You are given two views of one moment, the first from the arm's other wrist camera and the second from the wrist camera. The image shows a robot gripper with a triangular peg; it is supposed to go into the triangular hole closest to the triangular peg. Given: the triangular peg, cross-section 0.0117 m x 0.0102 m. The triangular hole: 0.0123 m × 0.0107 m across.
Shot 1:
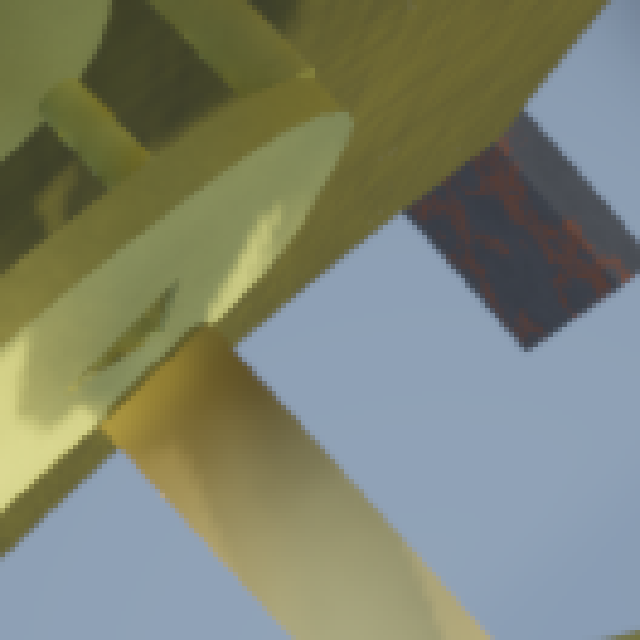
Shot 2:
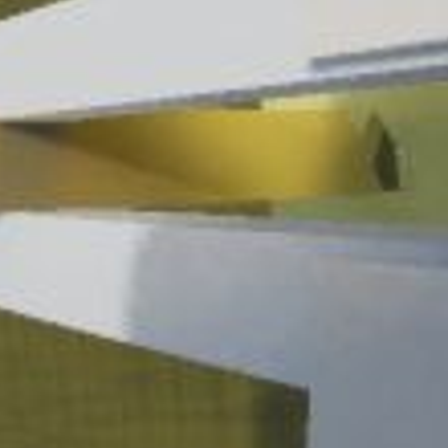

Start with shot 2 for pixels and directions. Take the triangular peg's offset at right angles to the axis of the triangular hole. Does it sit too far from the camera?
Yes.
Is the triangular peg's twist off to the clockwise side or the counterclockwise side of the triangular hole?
clockwise
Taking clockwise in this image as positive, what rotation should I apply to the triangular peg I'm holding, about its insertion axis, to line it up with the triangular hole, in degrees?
-6°
